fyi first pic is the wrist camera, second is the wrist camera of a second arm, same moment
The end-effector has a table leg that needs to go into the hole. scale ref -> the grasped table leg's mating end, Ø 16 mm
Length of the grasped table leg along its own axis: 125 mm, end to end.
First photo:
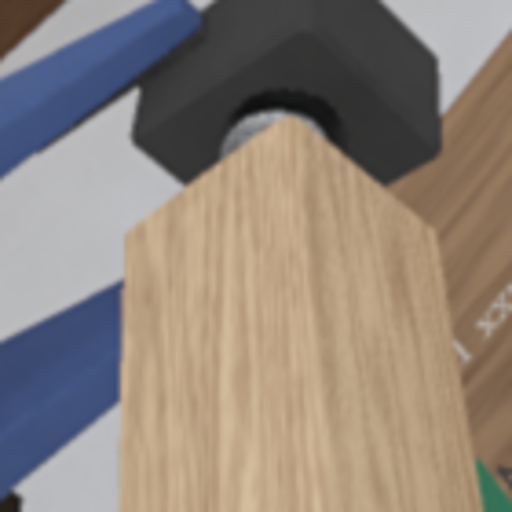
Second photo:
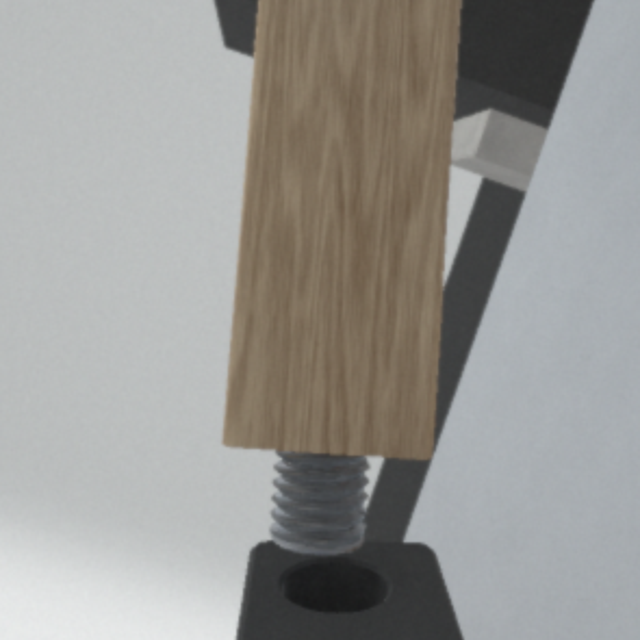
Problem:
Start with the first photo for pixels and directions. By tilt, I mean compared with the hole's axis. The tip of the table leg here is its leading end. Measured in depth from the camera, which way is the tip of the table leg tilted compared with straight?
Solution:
Away from the camera
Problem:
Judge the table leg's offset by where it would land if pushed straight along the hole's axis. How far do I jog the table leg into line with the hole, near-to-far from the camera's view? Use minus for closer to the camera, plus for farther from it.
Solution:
+3.1 mm
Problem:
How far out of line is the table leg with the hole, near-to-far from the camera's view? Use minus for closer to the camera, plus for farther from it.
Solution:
-3.1 mm
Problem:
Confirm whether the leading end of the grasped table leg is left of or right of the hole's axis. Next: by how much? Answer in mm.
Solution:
left, 1.5 mm
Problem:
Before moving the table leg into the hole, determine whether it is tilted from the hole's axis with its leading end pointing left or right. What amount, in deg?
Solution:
left, 6°
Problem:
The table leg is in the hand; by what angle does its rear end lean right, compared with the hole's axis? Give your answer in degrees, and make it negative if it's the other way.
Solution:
6
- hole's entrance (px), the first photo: (286,136)
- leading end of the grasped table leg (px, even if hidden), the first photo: (275,151)
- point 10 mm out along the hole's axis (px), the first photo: (282,182)
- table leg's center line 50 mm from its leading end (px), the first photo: (295,428)
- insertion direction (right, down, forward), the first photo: [0.06, -0.68, 0.73]
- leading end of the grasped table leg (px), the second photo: (316,539)
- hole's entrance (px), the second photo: (335,583)
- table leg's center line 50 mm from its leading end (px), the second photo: (339,234)
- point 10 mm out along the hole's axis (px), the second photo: (336,524)
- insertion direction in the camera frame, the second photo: [-0.02, 0.99, 0.10]
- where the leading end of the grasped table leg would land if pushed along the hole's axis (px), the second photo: (315,579)
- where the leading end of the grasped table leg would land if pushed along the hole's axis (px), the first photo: (277,119)
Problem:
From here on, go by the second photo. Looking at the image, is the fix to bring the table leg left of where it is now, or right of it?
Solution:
The fix is to bring it right.
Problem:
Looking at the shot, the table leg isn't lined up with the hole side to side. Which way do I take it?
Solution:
Right
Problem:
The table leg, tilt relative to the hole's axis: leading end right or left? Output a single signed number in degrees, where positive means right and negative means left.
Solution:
-3
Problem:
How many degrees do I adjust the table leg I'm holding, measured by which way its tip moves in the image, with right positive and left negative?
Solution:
3°
